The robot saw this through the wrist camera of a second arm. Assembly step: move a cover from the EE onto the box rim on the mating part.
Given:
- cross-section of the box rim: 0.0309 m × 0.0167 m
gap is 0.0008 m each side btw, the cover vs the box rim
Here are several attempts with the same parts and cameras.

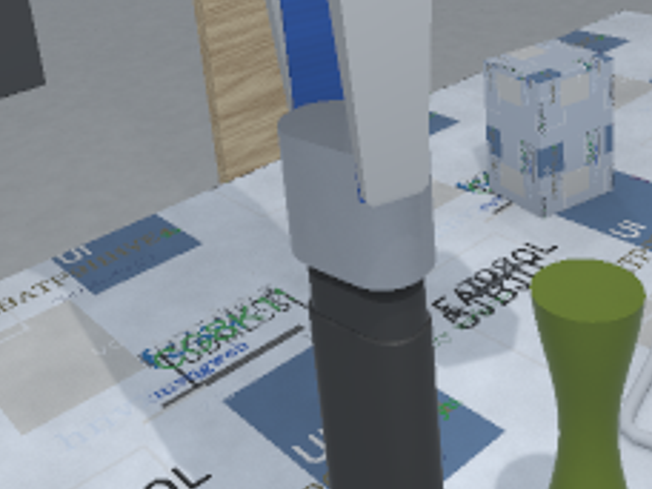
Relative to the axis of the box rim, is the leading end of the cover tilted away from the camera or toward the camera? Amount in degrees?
0 degrees
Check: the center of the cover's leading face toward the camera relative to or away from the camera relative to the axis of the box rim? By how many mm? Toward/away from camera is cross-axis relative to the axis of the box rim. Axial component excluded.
0 mm
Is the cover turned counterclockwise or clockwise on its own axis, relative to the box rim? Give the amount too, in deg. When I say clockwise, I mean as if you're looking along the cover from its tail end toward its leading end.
0 degrees

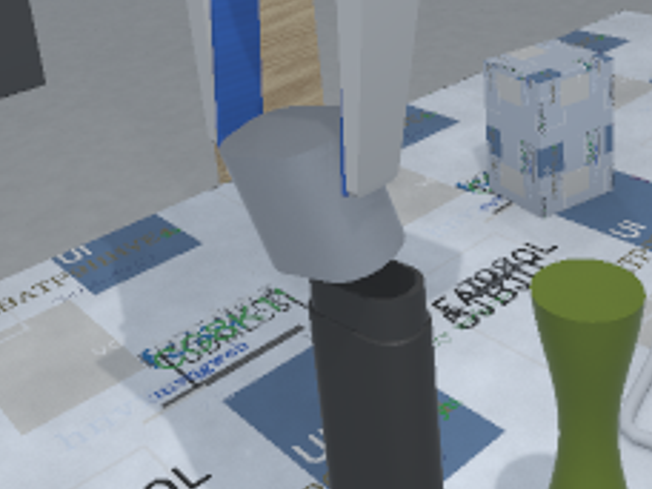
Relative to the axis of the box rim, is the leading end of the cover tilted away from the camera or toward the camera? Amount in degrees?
Toward, 1 degree
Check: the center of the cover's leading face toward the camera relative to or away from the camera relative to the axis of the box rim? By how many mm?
Away, 2 mm
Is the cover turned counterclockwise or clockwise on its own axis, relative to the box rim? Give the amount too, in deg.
0 degrees

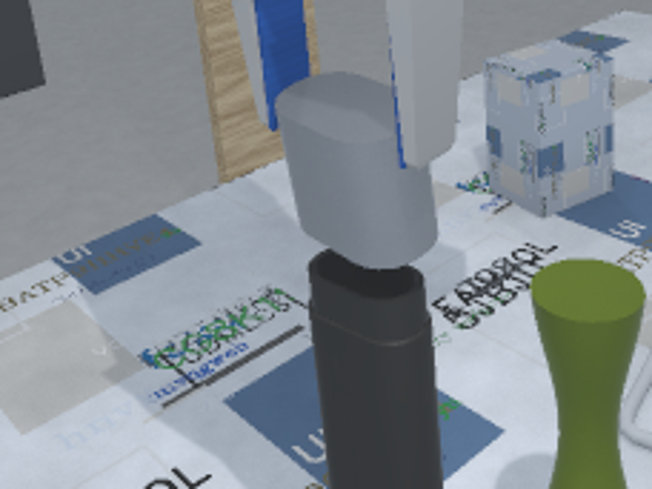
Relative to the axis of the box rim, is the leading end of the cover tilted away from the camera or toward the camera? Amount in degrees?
Away, 7 degrees
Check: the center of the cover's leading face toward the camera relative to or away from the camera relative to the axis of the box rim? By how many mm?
Away, 2 mm
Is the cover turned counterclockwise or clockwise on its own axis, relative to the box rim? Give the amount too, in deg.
Clockwise, 8 degrees

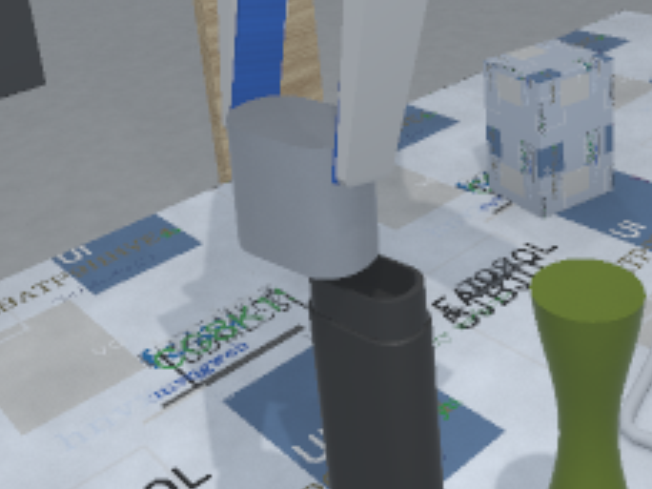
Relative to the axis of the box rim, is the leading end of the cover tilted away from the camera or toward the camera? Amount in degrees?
Away, 1 degree
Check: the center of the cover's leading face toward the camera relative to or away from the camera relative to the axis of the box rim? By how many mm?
Away, 7 mm
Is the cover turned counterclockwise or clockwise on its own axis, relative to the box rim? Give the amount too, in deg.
Counterclockwise, 3 degrees

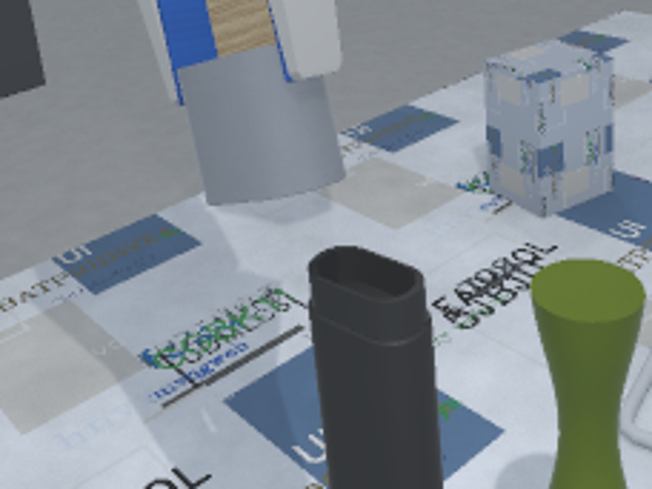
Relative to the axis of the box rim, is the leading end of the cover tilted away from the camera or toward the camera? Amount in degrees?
Toward, 20 degrees
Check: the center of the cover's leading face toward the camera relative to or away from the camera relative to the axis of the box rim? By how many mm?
Away, 4 mm
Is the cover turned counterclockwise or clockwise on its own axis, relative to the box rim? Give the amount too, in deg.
Counterclockwise, 3 degrees
